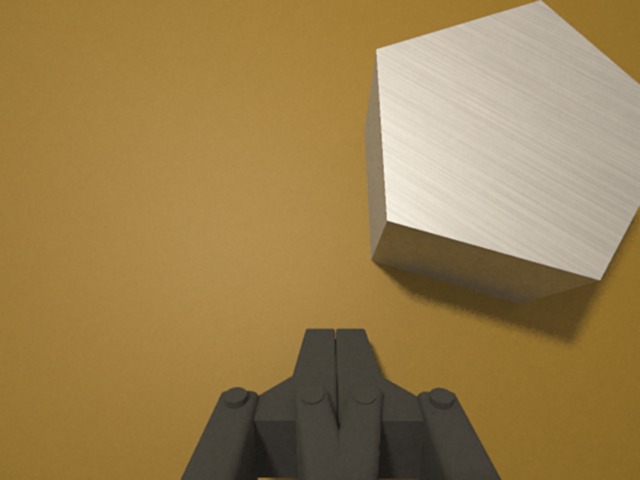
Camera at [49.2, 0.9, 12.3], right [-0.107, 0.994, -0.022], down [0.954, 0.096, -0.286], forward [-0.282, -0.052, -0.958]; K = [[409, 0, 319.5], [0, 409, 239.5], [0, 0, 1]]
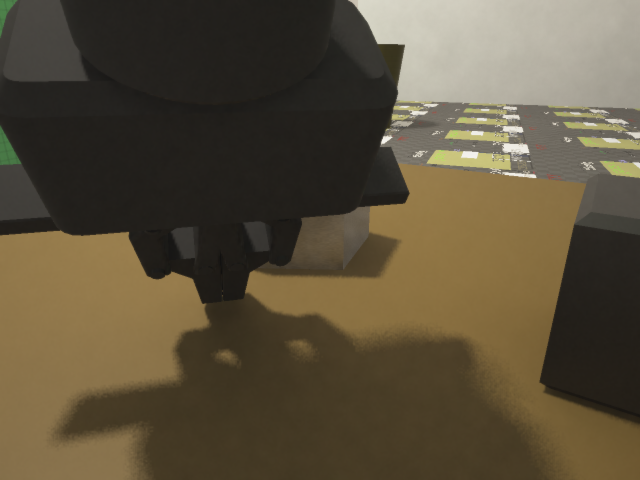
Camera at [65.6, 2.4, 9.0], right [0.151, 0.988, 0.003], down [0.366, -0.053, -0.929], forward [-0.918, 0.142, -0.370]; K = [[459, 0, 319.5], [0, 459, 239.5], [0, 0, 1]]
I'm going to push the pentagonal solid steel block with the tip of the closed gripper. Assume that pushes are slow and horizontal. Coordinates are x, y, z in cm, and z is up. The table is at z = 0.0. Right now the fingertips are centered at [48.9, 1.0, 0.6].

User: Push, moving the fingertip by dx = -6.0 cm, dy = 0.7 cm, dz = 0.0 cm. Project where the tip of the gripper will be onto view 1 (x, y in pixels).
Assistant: [375, 157]

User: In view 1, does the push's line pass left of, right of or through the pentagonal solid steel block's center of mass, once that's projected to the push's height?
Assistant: Left of it

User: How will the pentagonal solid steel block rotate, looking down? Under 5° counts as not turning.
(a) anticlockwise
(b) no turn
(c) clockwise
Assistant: c
